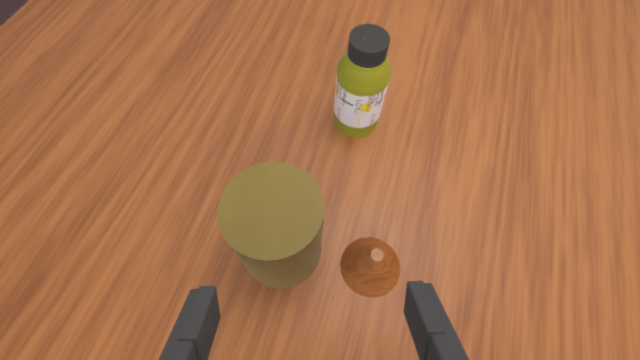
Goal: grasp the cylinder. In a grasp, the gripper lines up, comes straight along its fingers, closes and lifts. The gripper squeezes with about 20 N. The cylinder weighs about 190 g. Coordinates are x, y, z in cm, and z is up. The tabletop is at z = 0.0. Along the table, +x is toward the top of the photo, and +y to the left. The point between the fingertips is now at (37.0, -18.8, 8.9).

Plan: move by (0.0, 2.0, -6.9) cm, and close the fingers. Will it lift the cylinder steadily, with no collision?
No.
